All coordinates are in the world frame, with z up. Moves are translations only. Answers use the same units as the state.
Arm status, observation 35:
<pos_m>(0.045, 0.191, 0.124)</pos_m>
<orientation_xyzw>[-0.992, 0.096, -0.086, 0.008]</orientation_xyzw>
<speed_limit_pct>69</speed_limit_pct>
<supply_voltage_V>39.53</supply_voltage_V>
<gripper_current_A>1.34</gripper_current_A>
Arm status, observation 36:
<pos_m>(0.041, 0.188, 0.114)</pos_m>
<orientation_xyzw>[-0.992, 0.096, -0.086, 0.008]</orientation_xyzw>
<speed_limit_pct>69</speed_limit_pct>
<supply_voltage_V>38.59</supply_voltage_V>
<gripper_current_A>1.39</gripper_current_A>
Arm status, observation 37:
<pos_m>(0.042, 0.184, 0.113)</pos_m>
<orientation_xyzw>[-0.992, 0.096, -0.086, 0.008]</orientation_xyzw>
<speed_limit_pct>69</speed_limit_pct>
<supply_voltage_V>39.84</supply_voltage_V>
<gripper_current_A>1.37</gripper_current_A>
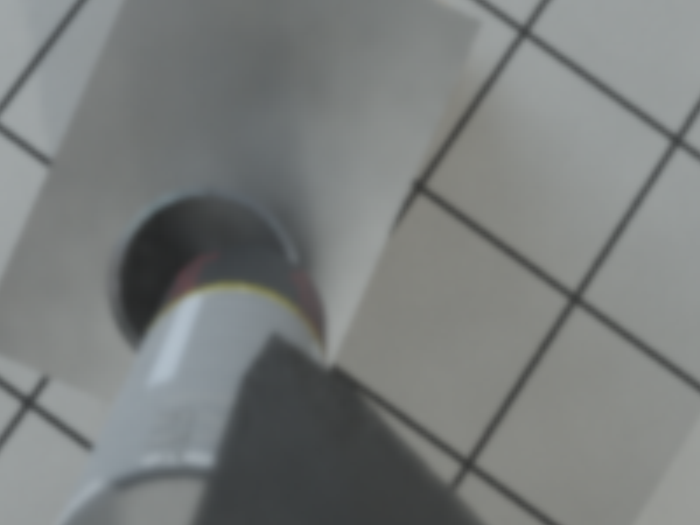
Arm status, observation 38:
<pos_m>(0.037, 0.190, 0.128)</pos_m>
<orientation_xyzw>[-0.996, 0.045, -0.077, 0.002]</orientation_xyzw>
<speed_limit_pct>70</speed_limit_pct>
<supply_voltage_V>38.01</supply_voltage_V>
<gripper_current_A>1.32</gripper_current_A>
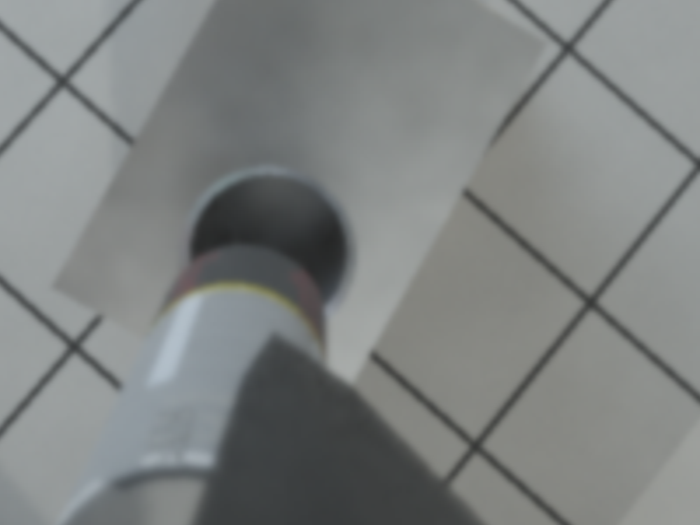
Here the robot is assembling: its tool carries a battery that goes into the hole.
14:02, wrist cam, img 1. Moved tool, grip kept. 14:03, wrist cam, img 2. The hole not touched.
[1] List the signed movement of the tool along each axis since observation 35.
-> (-0.008, -0.001, 0.004)
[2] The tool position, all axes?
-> (0.037, 0.190, 0.128)
